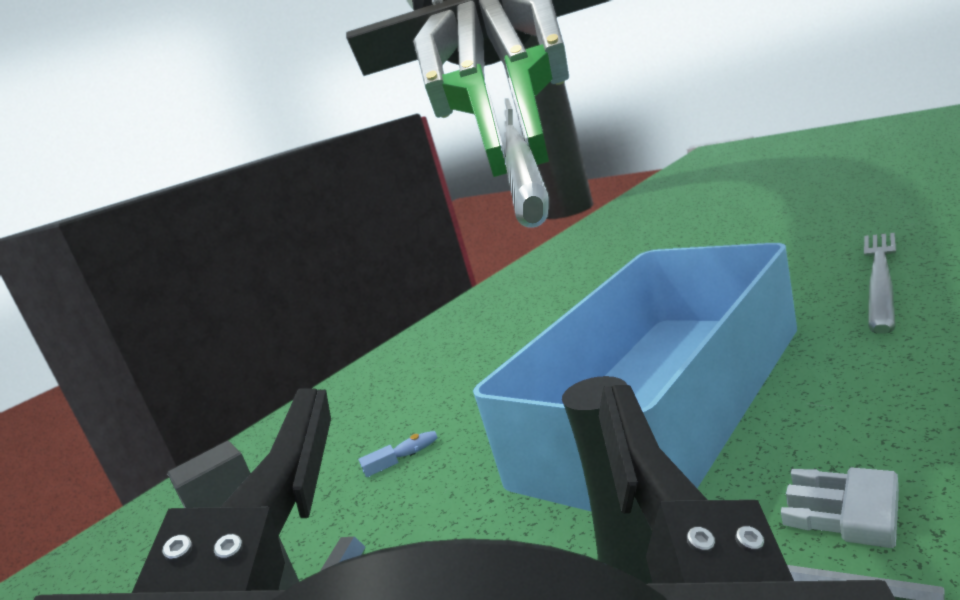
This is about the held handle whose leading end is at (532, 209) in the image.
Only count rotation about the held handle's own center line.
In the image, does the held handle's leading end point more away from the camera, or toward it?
toward
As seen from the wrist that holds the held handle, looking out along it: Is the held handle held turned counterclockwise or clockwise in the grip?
counterclockwise
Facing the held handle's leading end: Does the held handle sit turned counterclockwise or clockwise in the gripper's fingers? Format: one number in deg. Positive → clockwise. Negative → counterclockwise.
15
